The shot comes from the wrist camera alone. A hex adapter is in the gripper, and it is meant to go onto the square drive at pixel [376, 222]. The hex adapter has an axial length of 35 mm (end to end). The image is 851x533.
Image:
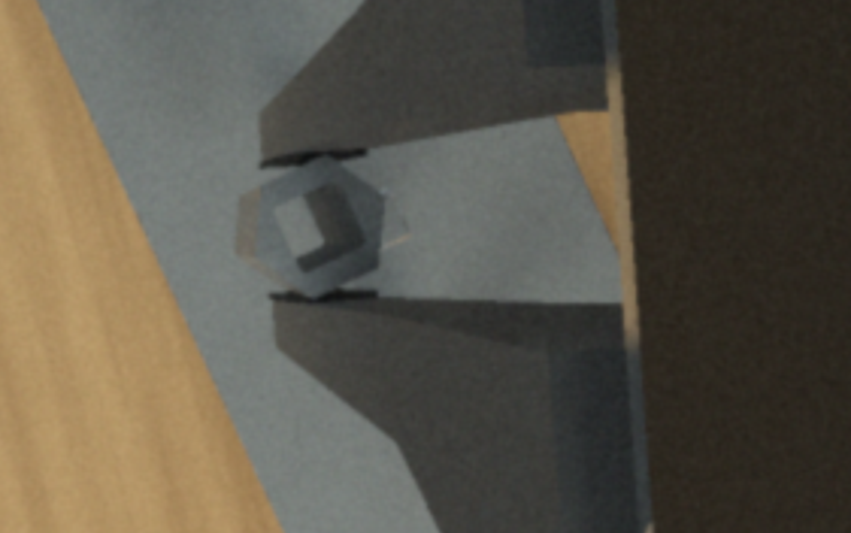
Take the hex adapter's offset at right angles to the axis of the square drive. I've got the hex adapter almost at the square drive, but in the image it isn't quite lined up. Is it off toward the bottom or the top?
bottom
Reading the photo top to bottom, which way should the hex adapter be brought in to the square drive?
Toward the top
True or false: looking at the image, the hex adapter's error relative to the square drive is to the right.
False
